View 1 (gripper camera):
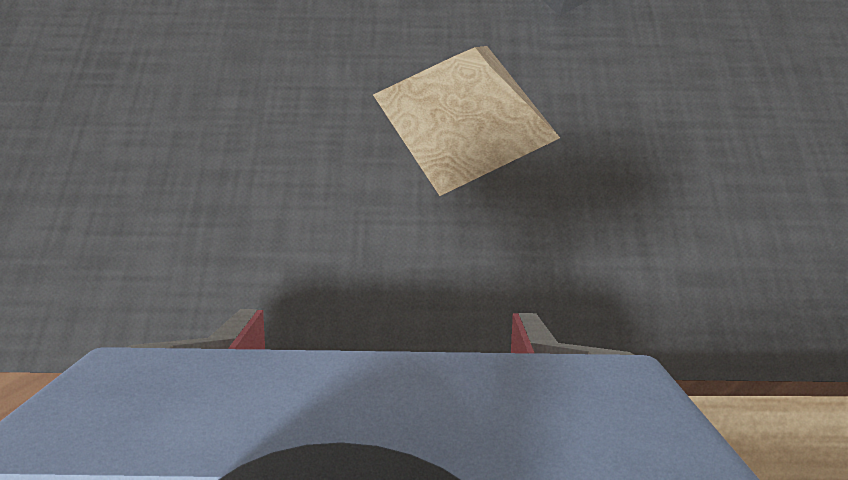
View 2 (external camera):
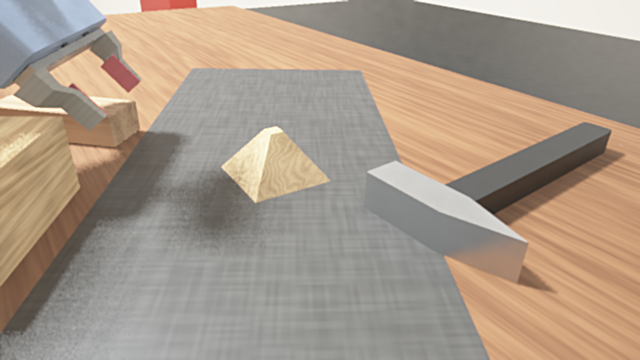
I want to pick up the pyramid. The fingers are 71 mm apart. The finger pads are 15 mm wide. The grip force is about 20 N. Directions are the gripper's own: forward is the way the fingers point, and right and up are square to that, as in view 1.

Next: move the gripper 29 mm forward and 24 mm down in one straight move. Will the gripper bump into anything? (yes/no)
yes

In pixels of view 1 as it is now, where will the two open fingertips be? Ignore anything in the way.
(289, 367) and (496, 370)

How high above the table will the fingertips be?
6 mm

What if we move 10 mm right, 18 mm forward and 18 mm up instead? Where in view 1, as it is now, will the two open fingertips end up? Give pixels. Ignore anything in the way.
(310, 258) and (540, 261)

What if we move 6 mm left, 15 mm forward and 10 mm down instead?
(259, 344) and (484, 347)

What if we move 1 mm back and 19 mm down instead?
(267, 395) and (508, 398)
